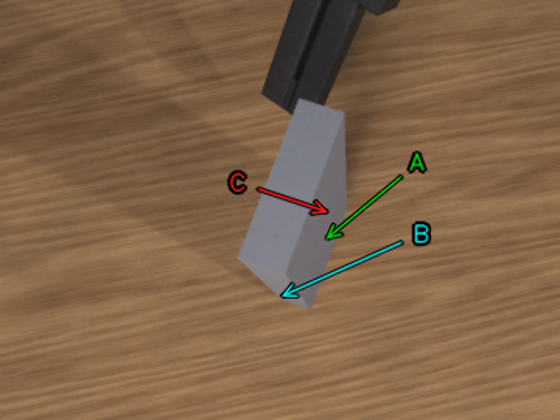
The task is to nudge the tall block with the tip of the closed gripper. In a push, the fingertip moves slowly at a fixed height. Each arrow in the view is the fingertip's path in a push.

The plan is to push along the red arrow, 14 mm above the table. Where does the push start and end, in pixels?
From (258, 189) to (325, 211)

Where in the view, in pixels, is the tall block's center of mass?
(306, 226)

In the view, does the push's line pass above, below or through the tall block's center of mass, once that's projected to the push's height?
Above it

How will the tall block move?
It slides, and turns clockwise by about 40° (seen from above).
